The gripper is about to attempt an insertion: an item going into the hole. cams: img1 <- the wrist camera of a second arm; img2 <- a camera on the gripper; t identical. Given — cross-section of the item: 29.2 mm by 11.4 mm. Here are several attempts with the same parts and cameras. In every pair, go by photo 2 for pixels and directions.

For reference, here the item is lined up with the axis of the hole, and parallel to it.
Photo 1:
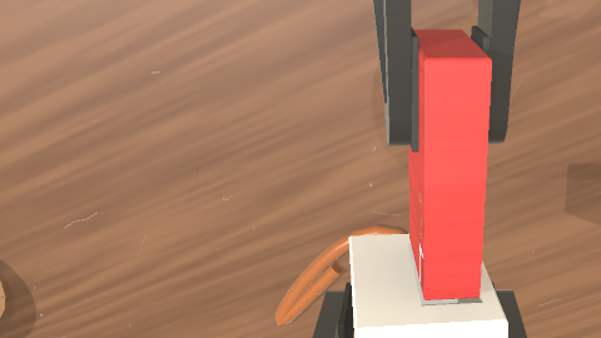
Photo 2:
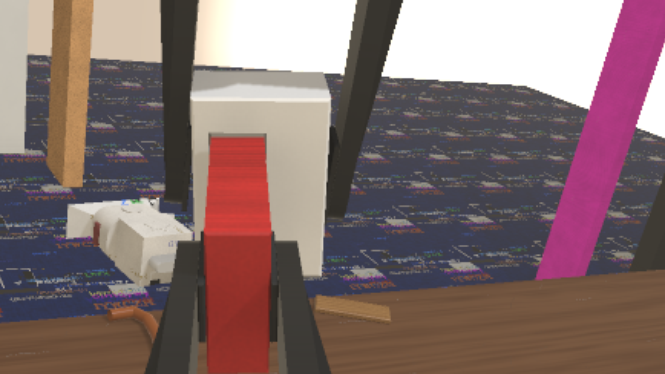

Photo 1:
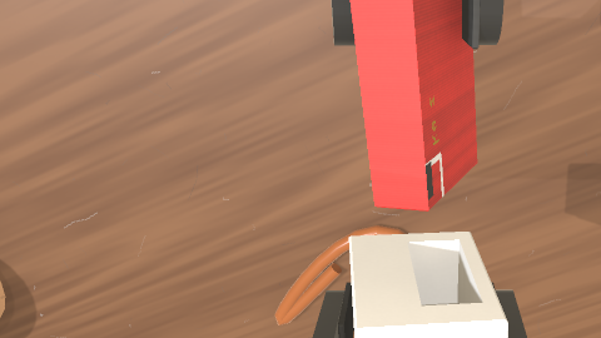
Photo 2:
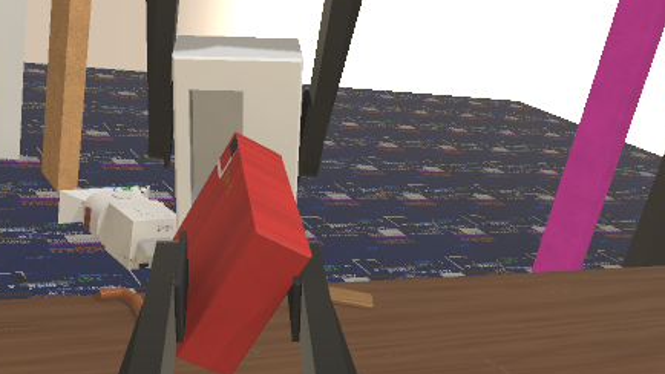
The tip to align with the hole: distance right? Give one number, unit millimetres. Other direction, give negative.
-2.6
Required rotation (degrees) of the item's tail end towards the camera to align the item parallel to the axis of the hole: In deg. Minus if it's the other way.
+2
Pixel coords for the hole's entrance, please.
(216, 153)

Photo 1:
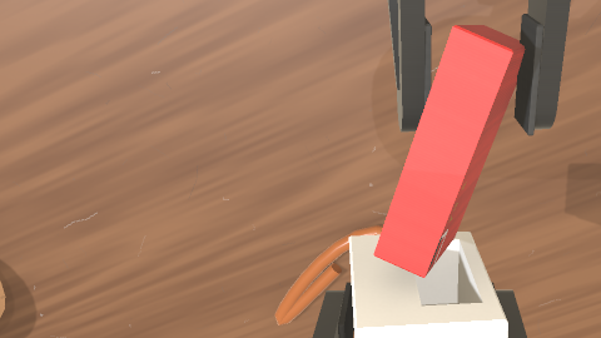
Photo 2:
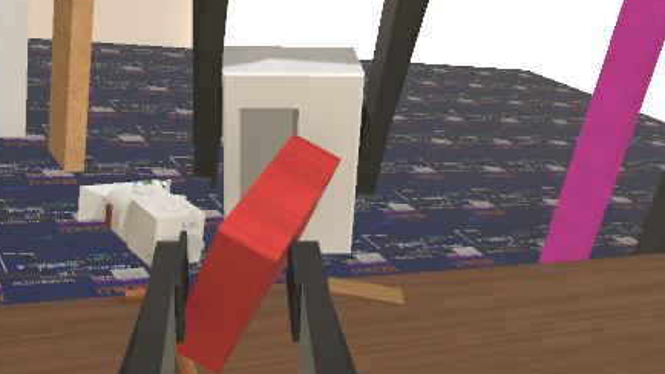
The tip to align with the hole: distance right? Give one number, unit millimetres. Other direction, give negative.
-4.5
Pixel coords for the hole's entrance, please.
(268, 174)

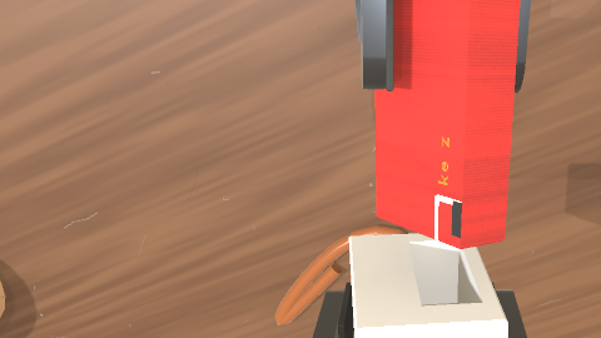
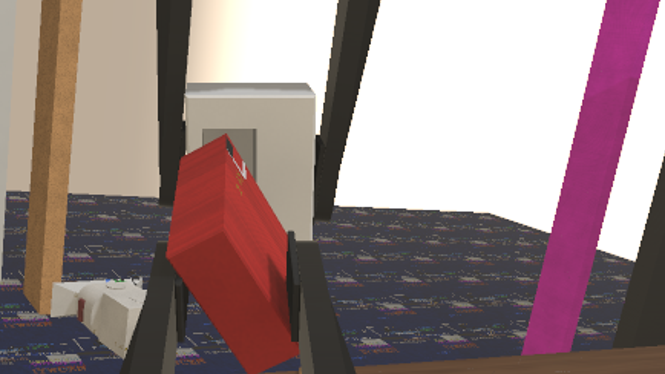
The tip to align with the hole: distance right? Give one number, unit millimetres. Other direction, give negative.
-1.4
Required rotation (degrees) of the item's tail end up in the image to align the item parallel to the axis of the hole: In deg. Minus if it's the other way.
+9
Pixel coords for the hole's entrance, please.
(230, 193)

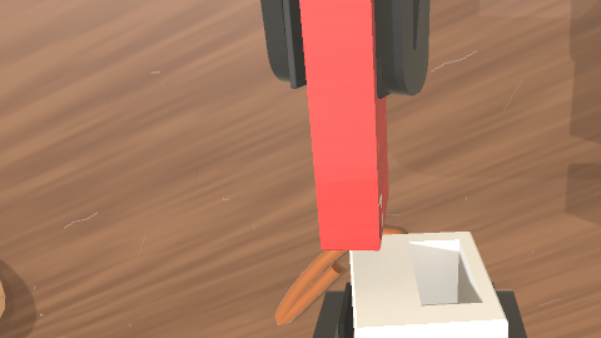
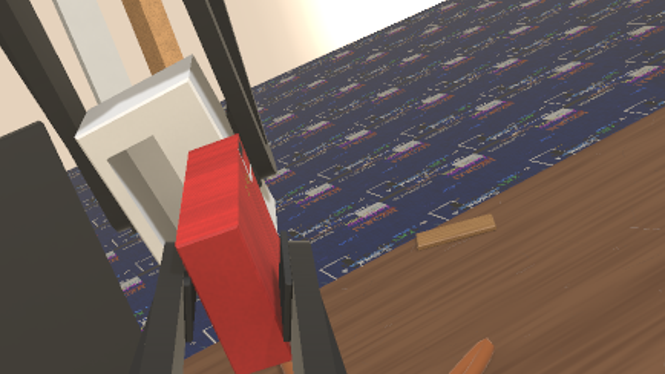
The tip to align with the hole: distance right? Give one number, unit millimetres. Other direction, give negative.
-16.7
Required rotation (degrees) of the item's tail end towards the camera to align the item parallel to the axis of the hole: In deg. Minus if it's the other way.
0
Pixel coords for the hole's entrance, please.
(163, 201)

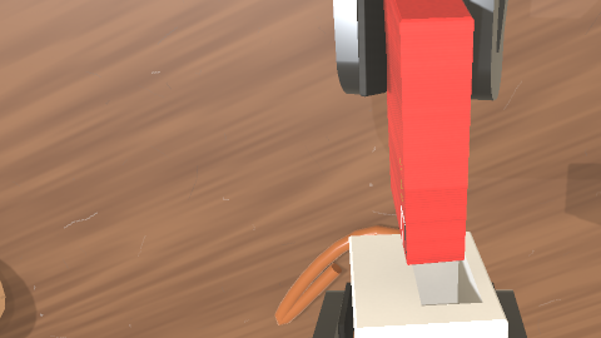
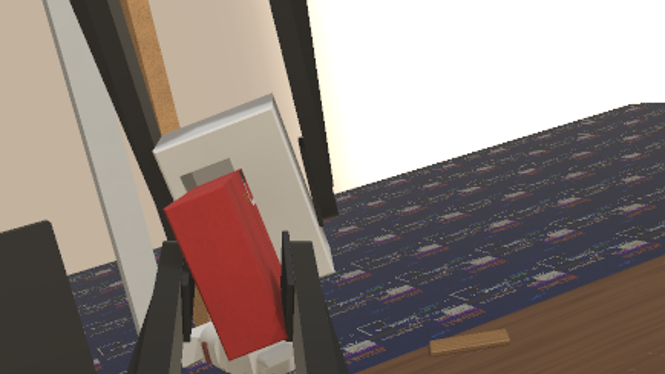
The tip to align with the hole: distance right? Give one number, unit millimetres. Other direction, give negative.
-3.7
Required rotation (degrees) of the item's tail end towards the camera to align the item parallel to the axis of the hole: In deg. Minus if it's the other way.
-9
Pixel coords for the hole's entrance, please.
(228, 225)
